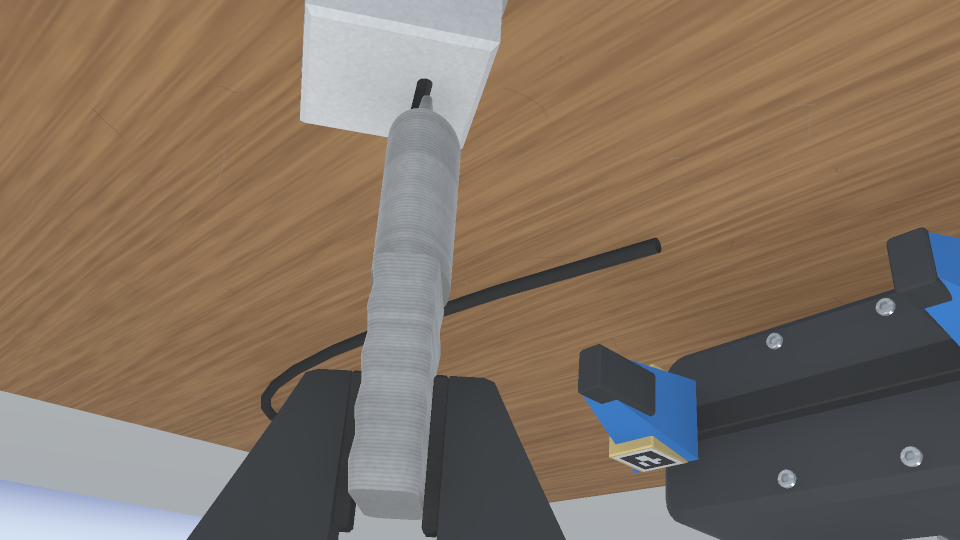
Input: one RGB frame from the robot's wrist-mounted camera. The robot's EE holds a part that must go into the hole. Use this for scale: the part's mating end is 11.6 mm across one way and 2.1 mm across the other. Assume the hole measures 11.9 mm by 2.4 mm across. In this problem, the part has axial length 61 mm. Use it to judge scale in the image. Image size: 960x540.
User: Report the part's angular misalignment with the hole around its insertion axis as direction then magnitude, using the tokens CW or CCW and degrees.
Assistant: CCW 12
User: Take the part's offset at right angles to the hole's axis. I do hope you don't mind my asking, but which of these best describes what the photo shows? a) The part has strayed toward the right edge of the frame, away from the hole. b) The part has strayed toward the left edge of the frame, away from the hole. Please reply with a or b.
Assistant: a
